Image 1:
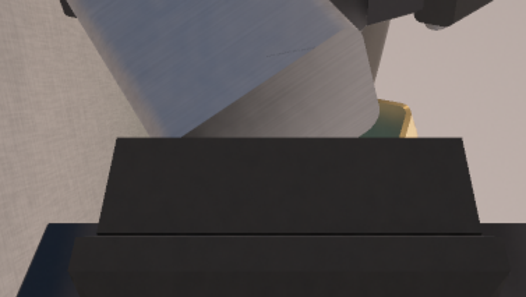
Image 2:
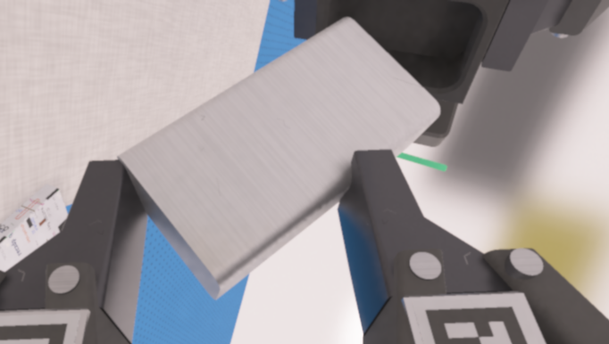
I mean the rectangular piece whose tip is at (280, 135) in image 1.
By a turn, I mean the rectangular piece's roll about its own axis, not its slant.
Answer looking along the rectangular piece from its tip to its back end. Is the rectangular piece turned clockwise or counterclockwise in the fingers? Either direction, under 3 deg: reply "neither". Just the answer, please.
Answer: counterclockwise
